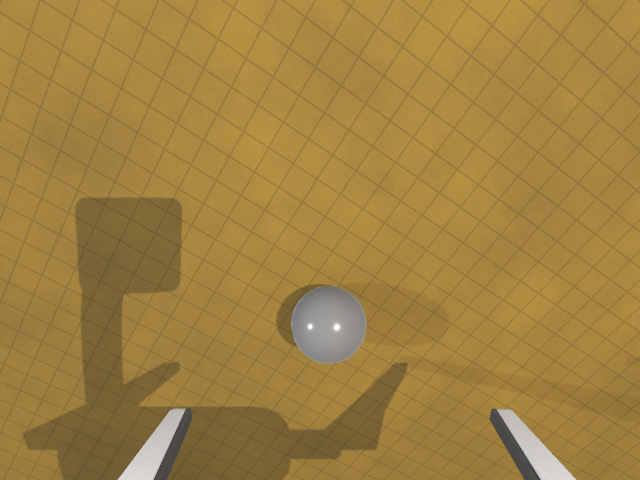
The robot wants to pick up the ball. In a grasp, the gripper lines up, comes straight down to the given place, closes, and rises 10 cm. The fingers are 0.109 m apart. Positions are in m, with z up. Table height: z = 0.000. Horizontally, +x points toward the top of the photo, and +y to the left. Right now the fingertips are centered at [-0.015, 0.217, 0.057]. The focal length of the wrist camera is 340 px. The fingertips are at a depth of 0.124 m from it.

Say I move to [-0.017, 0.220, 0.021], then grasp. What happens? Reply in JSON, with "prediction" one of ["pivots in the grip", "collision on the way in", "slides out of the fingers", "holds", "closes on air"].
{"prediction": "slides out of the fingers"}
